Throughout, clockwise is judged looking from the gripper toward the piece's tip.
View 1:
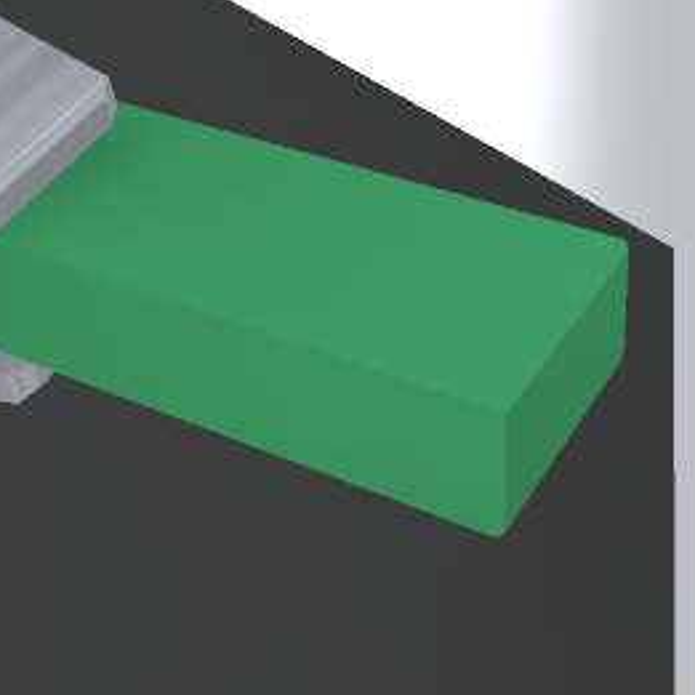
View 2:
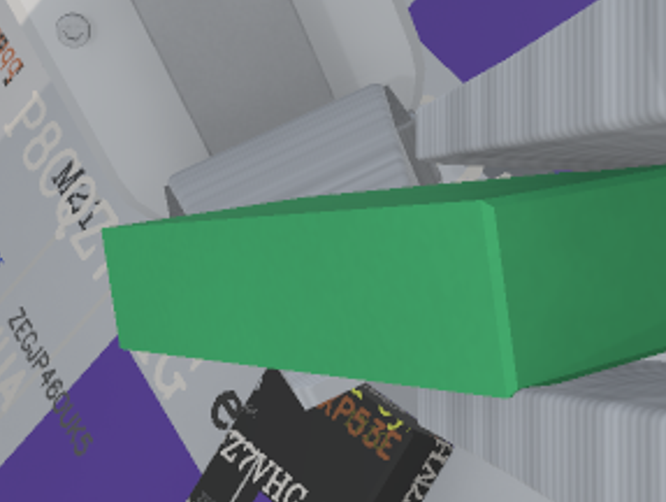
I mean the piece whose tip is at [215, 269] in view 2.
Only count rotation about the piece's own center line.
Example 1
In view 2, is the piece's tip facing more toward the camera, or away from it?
Away
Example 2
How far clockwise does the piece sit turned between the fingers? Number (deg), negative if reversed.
-9
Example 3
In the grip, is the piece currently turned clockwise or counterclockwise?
Counterclockwise
